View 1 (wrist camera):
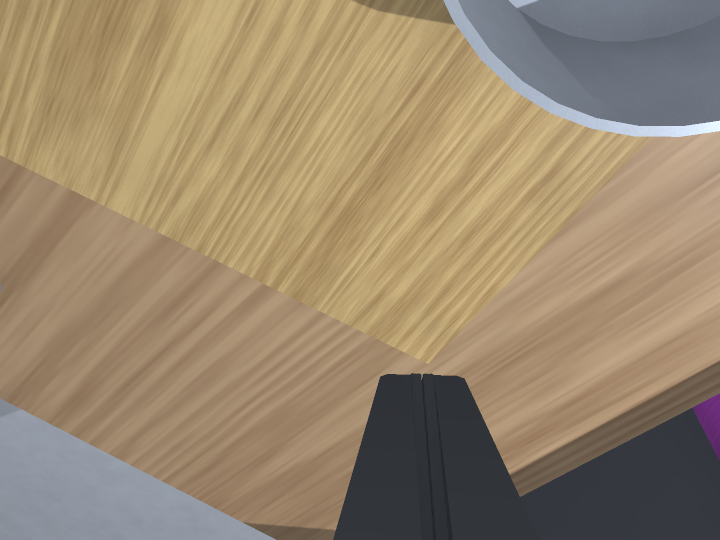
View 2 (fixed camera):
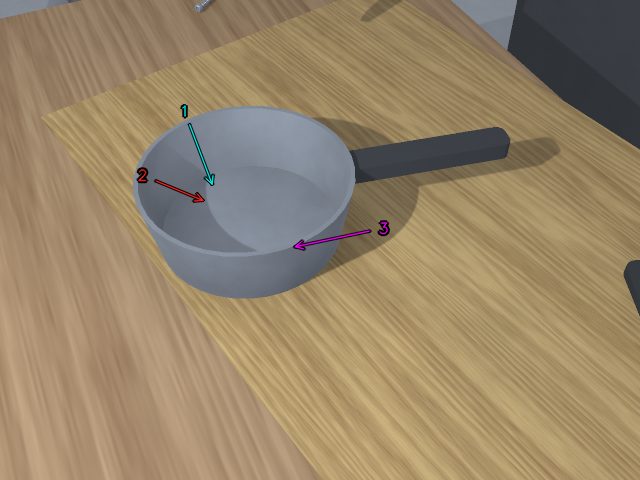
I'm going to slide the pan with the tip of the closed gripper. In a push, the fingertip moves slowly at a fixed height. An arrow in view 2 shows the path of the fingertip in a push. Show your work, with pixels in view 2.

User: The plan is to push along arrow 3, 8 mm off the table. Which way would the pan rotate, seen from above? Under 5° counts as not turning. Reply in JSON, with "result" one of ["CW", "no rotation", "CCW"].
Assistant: Center of mass: (258, 207)
Path: (369, 231) to (295, 246)
Looking along the push, its line passes 36 mm left of the center of mass.
Pushing on the left turns it clockwise.
Answer: {"result": "CW"}
